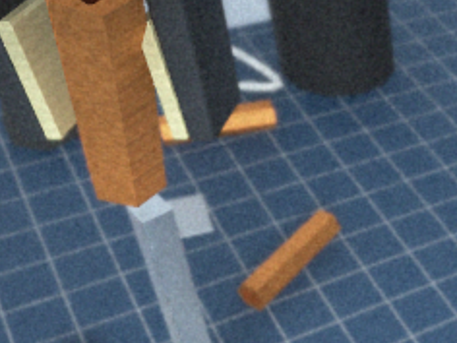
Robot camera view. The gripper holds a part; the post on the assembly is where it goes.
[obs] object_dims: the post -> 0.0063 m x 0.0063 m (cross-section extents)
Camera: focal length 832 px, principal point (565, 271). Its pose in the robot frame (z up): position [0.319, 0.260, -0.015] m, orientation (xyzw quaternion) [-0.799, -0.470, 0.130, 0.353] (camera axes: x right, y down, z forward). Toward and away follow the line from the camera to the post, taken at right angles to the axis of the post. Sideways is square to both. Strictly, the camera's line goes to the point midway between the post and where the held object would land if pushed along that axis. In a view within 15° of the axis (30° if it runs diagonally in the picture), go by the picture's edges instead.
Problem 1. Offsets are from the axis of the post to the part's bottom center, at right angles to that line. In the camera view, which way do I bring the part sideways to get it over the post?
To the right

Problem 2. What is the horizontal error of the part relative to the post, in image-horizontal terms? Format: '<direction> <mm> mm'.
left 2 mm

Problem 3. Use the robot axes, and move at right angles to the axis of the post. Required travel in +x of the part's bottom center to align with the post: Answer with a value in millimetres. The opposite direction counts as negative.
-7

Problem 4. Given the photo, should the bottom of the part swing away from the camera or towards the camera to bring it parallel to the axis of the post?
towards

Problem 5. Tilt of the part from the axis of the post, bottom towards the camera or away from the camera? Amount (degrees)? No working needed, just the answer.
away, 18.0 degrees

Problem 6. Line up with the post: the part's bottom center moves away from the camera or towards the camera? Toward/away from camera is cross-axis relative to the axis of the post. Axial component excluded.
away

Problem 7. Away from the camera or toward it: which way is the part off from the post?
toward

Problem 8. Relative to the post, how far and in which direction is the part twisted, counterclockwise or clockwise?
It's twisted 13.0° counterclockwise.

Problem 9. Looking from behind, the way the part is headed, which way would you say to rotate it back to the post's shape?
Clockwise.

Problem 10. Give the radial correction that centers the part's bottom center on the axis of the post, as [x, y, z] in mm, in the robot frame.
[-7.3, 2.2, 0.0]

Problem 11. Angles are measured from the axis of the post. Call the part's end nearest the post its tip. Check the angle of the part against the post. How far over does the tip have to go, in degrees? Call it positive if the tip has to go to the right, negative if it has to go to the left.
+4.0°

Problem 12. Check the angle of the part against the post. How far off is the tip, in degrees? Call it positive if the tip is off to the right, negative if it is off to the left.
-4.0°

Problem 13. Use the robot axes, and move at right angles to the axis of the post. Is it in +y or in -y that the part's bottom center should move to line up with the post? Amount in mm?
+y, 2 mm

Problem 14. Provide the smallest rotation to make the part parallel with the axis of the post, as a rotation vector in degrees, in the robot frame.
[3, -18, 0]
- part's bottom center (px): (128, 178)
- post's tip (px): (149, 207)
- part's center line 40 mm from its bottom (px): (98, 18)
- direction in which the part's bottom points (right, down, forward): [-0.33, 0.46, 0.82]
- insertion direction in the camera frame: [-0.12, 0.69, 0.72]
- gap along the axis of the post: 14 mm
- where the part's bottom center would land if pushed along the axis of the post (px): (146, 234)
